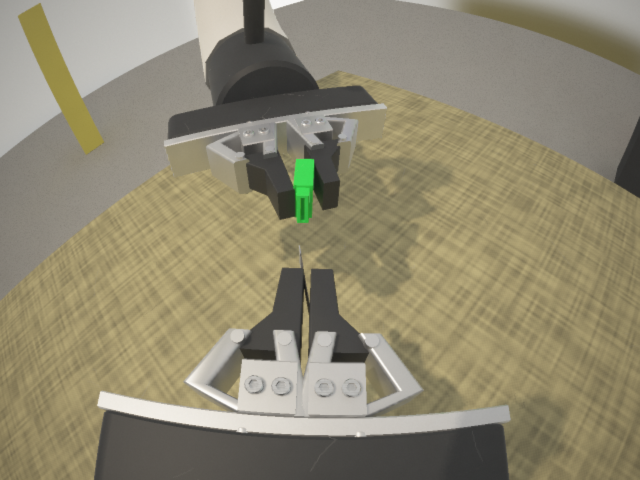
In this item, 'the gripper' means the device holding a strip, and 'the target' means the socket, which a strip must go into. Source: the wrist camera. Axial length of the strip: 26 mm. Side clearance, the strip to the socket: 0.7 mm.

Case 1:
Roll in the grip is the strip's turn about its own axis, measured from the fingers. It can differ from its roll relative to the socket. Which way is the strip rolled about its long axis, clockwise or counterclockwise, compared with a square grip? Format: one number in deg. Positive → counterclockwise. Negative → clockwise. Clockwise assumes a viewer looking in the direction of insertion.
+1
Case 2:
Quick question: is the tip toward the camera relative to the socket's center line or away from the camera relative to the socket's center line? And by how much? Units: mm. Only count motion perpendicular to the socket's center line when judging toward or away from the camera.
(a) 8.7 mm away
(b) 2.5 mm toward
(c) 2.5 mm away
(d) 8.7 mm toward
b
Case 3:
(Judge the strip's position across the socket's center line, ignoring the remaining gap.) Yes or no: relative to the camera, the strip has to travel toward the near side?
No
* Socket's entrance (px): (302, 210)
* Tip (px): (299, 255)
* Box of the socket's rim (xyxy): [300, 198, 304, 220]
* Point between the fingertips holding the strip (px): (307, 281)
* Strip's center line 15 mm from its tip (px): (305, 287)
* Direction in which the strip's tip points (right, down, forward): [-0.18, -0.77, 0.61]
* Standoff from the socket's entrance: 27.5 mm
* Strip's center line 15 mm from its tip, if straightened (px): (297, 287)
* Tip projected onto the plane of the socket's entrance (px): (303, 206)
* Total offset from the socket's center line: 2.5 mm
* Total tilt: 11 degrees
